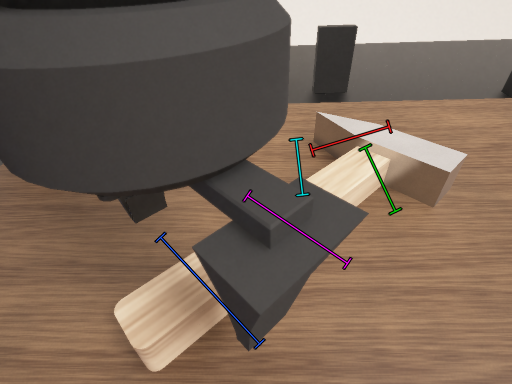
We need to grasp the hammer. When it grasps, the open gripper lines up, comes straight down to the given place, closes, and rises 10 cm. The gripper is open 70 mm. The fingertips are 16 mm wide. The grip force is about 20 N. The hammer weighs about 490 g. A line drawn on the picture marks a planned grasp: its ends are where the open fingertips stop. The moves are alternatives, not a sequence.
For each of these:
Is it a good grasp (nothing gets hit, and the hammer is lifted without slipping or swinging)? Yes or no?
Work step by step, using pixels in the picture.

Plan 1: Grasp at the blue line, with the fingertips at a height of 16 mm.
Open fingertips: [160, 237] and [259, 343]
Way in: clear.
The fingers overlap it by 3 mm from their tips.
Width at the pads: 23 mm
Once gripped, the pads press on it head-on.
Weight: about 490 g
Center of mass: [378, 161], 141 mm horizontally from the middle of where it's gripped
That's more twist than the pads can resist.
Answer: No

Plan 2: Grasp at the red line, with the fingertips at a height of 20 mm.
Open fingertips: [311, 150] and [389, 126]
Way in: clear.
The fingers overlap it by 7 mm from their tips.
Width at the pads: 27 mm
Once gripped, the pads press on it about 10° from head-on.
Weight: about 490 g
Center of mass: [378, 161], 25 mm horizontally from the middle of where it's gripped
The pads can hold that.
Answer: Yes
